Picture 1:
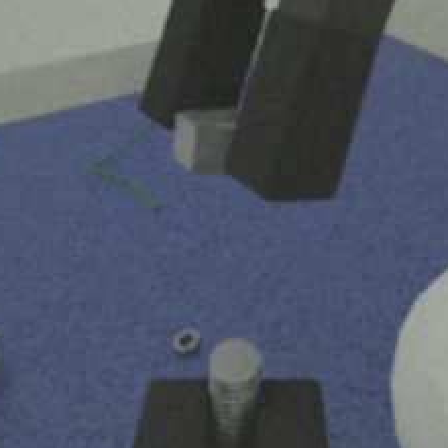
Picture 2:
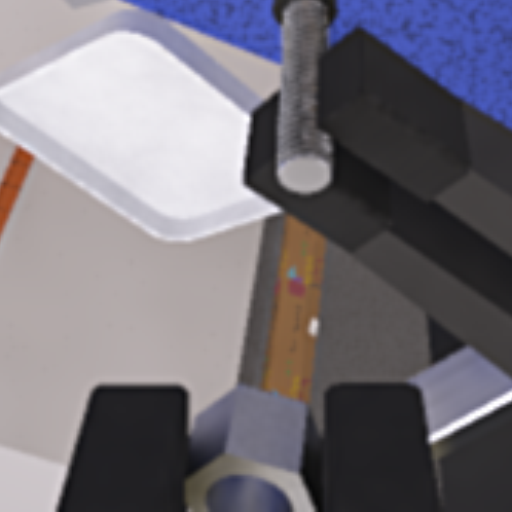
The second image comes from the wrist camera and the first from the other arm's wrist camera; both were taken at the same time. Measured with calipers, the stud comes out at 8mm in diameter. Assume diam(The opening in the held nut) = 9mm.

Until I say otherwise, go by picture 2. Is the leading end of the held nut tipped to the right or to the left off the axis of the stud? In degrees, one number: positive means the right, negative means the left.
7.6
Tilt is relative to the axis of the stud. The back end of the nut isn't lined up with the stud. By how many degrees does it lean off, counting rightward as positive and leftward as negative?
-7.6°
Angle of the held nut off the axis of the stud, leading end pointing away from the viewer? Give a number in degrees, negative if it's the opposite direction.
10.7
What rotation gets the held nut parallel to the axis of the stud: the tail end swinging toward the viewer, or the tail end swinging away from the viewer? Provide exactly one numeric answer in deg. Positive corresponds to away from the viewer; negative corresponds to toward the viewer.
10.7
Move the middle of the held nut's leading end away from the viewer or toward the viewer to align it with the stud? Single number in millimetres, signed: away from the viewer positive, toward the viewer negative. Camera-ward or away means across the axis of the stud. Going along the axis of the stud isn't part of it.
0.9
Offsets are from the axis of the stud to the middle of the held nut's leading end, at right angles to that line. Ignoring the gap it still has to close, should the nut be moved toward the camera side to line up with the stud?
No
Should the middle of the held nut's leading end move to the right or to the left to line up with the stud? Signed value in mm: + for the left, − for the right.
-4.6
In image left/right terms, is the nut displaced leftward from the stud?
Yes
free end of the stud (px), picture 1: (234, 358)
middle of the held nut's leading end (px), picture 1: (221, 161)
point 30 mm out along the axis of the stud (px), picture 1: (235, 180)
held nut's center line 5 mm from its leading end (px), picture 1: (224, 128)
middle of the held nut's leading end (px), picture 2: (261, 432)
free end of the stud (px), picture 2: (305, 176)
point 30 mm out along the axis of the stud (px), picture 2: (305, 431)
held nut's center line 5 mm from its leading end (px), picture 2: (253, 486)
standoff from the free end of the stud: 30.5 mm
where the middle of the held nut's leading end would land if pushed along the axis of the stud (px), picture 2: (272, 171)
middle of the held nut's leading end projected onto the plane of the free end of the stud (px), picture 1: (221, 336)
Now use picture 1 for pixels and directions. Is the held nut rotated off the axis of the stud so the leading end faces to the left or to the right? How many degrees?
4.0° left
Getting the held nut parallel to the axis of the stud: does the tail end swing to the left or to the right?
left
